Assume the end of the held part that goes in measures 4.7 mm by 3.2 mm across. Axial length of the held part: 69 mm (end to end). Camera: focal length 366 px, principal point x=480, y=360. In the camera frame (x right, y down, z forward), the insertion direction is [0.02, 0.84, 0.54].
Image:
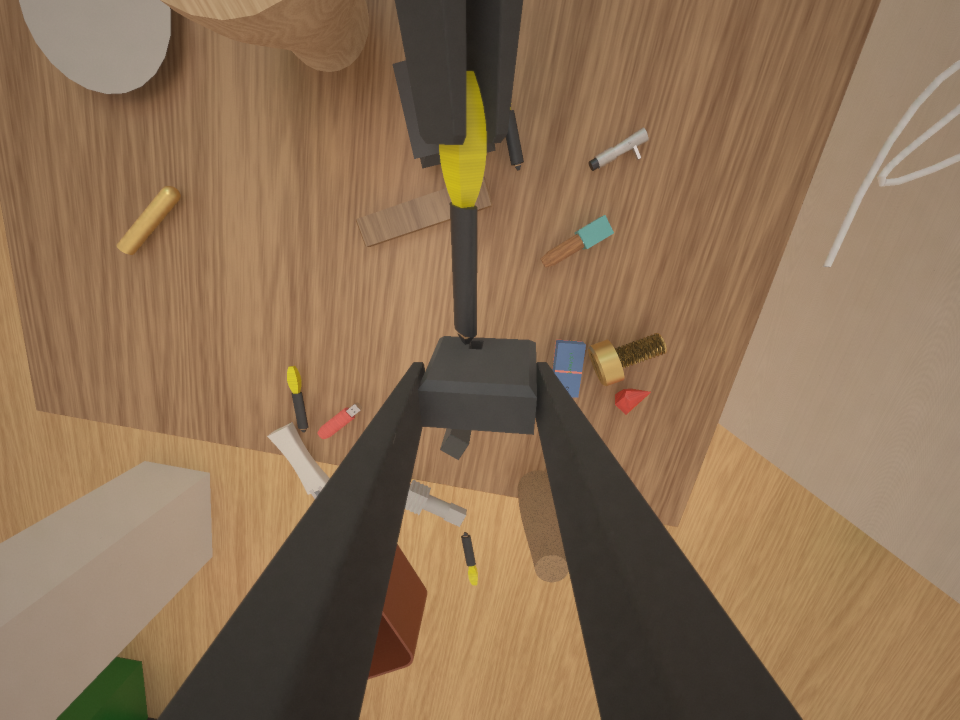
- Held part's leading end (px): x=465, y=342
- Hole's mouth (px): x=476, y=344
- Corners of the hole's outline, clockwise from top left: x=471, y=340, x=483, y=340, x=481, y=349, x=469, y=348
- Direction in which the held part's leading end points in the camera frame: [-0.01, 0.82, 0.58]
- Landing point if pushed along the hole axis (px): x=465, y=344
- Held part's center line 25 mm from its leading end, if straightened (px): x=462, y=267
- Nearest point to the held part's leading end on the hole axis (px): x=476, y=343

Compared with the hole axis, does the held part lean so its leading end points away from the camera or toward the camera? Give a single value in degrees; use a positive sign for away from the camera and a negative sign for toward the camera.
2

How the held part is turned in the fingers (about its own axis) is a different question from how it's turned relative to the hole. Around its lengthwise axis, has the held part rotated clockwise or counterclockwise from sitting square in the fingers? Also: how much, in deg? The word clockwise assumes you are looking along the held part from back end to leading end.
Can't tell exactly from this view: probably between 4 degrees clockwise and 28 degrees counterclockwise. I'd look again from closer, or from another side.

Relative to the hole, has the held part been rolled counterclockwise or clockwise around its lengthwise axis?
Counterclockwise

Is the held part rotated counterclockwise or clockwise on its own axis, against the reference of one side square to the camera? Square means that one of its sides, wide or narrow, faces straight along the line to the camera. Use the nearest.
Counterclockwise

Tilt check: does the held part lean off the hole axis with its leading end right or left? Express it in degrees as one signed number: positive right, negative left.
-1
